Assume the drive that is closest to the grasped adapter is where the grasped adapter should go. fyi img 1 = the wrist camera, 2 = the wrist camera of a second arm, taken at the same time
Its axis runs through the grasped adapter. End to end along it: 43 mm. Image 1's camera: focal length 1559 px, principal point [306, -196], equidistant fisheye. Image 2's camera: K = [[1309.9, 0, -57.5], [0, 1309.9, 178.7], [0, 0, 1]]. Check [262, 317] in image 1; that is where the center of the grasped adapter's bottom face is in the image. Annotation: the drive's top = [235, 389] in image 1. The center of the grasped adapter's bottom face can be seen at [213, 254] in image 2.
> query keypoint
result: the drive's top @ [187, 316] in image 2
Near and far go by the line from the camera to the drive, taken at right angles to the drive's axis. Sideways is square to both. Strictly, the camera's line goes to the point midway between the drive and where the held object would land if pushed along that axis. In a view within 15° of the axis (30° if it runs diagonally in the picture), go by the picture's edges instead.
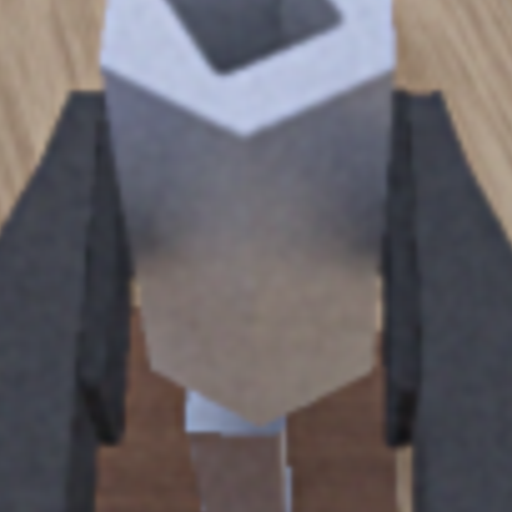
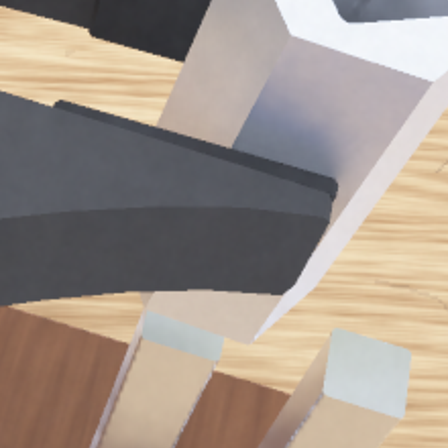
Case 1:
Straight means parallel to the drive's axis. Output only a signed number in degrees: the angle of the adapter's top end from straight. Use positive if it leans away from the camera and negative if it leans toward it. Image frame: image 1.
4

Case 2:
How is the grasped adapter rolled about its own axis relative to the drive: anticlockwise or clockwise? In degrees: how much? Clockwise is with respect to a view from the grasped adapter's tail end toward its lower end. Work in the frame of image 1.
Anticlockwise, 30°

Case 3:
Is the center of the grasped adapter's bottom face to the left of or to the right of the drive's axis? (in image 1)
Right

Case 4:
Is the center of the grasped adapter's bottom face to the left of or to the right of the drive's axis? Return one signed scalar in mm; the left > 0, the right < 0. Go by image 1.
-3.1

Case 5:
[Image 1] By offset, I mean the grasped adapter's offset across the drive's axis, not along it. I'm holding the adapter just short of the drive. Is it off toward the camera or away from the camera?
It's off toward the camera.

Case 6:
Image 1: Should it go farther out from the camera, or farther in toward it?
Farther out from the camera, 1.0 mm.
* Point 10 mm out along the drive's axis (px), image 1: [231, 348]
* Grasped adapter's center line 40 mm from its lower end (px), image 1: [250, 32]
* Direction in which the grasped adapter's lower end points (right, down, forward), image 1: [0.00, 0.75, 0.67]
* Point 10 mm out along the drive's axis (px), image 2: [207, 272]
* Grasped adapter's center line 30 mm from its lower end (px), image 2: [316, 77]
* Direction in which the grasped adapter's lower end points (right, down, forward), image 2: [-0.13, 0.56, 0.82]
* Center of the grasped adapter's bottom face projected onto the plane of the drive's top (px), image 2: [176, 337]
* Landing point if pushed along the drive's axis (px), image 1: [267, 395]
